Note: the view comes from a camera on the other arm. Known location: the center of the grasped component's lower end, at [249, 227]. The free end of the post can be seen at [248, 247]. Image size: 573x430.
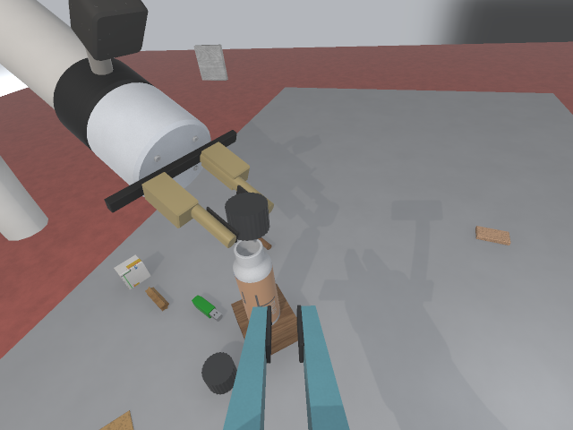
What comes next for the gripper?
Tilt the grasped component's back end 4 degrees left and 3 degrees closer to the camera, pivoting on its bottom. Shift the grasped component 4 mm left and 6 mm farther from the camera. Then slide it straight on.
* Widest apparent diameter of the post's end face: 28 px
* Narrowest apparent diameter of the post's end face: 20 px
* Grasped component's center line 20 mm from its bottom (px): [246, 204]
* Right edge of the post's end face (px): [261, 243]
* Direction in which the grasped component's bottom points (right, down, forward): [0.03, 0.80, 0.59]
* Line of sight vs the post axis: 45 degrees
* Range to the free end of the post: 23.8 cm
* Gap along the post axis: 25 mm
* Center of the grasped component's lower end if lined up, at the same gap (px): [242, 223]
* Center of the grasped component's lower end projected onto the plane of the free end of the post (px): [254, 251]
